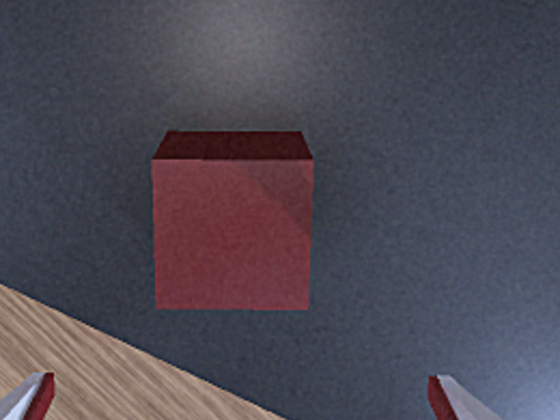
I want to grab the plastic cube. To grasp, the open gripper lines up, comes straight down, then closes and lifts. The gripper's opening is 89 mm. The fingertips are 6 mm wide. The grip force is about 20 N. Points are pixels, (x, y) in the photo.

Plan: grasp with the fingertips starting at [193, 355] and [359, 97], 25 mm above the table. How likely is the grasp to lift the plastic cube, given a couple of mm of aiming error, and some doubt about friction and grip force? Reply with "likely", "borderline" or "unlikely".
likely
